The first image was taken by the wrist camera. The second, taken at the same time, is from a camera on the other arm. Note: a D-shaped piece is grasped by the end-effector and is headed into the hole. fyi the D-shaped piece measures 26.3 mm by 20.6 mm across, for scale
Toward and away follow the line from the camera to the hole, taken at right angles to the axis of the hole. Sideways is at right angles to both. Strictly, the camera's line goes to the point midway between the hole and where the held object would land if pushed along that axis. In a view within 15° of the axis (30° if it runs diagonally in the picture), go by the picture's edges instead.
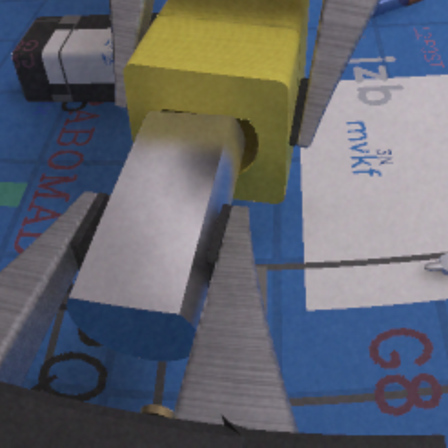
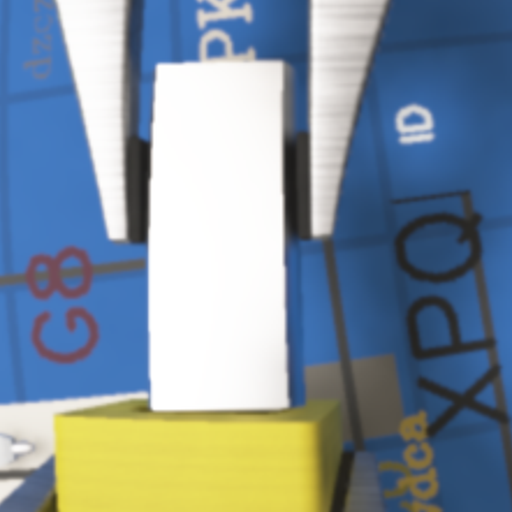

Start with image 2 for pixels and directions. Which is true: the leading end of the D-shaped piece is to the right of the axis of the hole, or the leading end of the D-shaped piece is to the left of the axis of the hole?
Right
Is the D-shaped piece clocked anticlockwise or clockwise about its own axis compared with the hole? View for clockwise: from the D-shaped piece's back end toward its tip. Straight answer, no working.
Anticlockwise
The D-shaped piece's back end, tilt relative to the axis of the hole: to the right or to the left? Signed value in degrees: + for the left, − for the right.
1
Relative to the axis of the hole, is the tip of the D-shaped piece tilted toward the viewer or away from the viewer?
Toward
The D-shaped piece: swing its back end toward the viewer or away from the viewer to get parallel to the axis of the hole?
Toward
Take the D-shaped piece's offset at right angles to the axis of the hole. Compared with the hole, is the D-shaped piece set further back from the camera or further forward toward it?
Further forward
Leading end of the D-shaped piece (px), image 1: (193, 136)
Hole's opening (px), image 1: (206, 139)
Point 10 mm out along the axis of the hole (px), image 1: (197, 165)
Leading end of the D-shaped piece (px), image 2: (227, 406)
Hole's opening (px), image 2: (210, 409)
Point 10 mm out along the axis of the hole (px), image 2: (208, 349)
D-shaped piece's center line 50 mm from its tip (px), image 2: (224, 113)
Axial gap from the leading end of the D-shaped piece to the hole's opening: 0.6 mm
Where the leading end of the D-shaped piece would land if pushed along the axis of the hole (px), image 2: (227, 409)
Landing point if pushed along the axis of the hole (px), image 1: (194, 135)
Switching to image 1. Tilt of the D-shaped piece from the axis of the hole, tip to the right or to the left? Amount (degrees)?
Left, 1°
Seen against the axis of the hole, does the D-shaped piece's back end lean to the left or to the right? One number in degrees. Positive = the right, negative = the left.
1
